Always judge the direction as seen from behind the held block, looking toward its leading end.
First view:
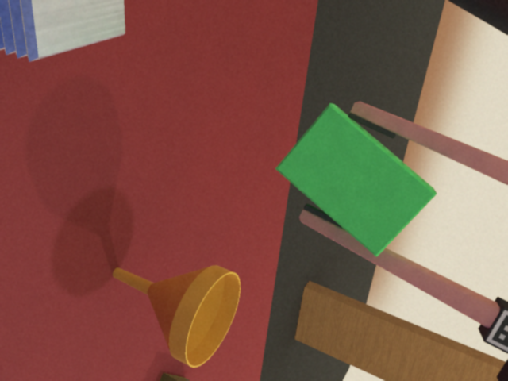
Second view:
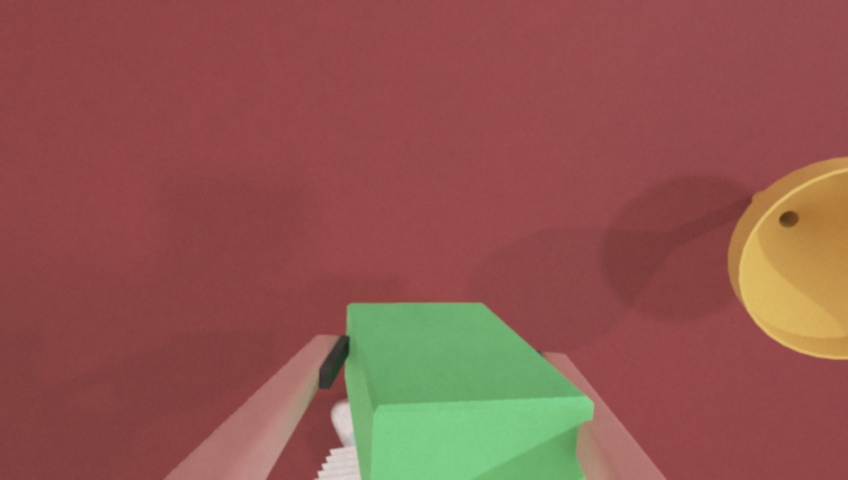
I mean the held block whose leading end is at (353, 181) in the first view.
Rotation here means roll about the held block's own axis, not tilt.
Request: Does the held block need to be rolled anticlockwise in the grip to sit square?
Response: No

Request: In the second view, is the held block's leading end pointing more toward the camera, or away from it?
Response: Away
